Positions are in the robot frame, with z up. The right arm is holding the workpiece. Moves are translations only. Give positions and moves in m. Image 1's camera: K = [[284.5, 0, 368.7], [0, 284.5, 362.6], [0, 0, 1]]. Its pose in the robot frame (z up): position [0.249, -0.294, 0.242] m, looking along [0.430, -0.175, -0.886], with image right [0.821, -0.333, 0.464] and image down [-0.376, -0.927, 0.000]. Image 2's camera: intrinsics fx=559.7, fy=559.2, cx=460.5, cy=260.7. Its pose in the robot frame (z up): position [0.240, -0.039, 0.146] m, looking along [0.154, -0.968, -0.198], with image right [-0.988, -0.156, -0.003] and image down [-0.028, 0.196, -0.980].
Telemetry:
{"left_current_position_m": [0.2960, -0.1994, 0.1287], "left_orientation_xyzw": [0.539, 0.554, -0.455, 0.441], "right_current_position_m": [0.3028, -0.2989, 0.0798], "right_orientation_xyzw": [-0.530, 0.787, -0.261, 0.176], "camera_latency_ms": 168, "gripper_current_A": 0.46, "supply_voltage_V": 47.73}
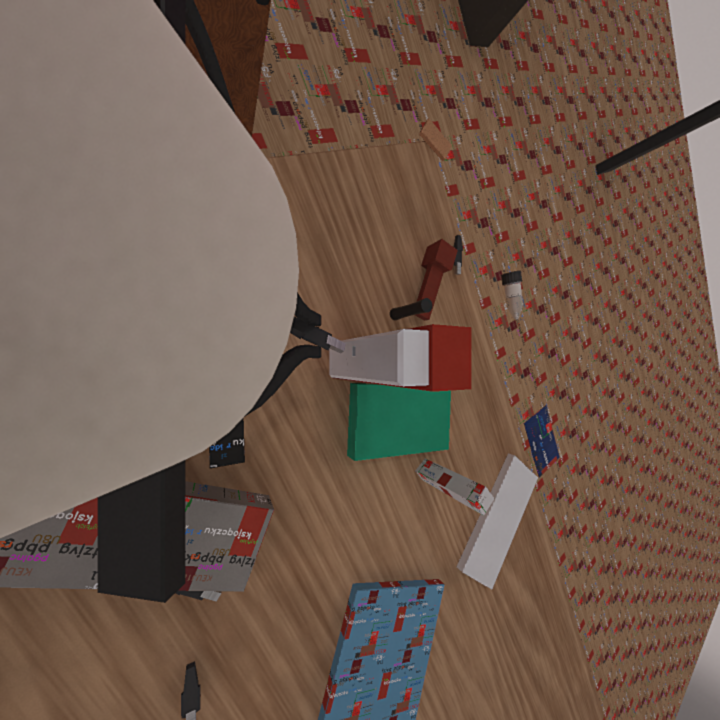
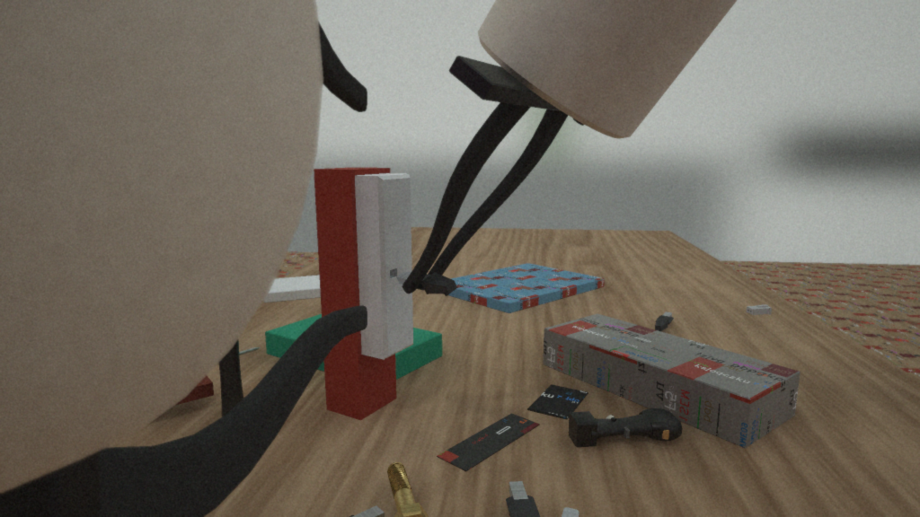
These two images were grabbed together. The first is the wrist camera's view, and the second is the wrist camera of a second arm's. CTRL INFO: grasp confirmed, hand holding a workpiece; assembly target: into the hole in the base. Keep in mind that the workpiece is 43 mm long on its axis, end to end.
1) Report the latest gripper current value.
0.46 A

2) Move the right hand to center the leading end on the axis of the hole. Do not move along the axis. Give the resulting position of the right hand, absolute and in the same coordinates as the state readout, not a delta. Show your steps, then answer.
Now at [0.3028, -0.2989, 0.0798]
Move by [-0.0006, -0.0014, 0.0011]
x: 0.3028 - 0.0006 = 0.3022
y: -0.2989 - 0.0014 = -0.3003
z: 0.0798 + 0.0011 = 0.0809
So: [0.3022, -0.3003, 0.0809]
